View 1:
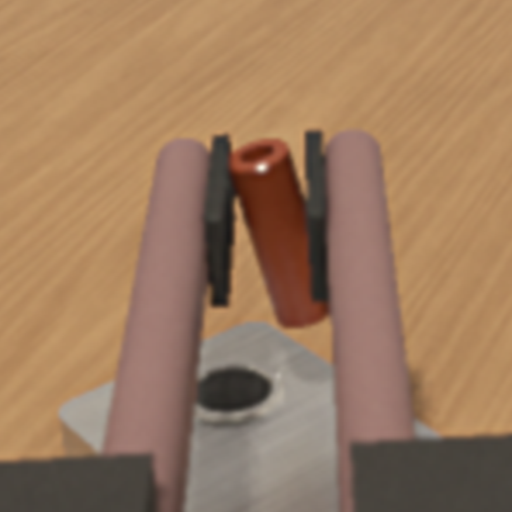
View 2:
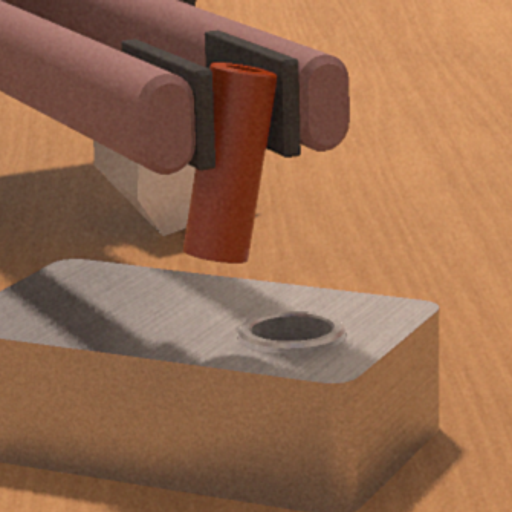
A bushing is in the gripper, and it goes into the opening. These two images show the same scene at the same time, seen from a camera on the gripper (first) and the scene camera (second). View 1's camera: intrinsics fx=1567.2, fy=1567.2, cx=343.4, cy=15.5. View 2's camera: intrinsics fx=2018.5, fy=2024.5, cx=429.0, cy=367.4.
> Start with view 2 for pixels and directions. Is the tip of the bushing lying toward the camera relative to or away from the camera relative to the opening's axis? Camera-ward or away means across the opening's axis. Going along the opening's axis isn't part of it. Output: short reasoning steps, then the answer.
View 2: tip at (215, 255), opening at (291, 326)
View 1: tip at (305, 310), opening at (231, 388)
Let g be the gap along the axis, d the offset away from view 2's camera, and s the offset to the right in view 2
s ≈ -8.3 mm
In view 2 it looks 8.1 mm out along the axis: 0.95 g + 0.33 d + 0.01 s = 8.1
In view 1 it looks 7.9 mm out along the axis: 0.83 g - 0.47 d + 0.28 s = 7.9
Solving: g = 10.0 mm, d = -4.1 mm
Answer: toward

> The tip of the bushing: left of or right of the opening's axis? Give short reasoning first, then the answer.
Tip at (215, 255), opening at (291, 326)
Gap along the axis ≈ 10.0 mm
Pushed straight in, it lands at (219, 340)
Its miss has a component of 73.1 px left
Scale that way ≈ 8.85 px/mm
Offset = 73.1 / 8.85 = 8.3 mm
Answer: left

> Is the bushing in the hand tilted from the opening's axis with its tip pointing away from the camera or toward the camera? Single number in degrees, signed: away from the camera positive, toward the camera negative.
-6
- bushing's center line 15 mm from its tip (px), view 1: (270, 198)
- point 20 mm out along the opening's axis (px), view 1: (220, 236)
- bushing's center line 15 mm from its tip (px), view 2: (236, 121)
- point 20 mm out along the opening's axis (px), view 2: (287, 156)
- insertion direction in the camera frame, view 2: [0.00, 0.94, 0.35]
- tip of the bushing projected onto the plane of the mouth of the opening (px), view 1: (310, 384)
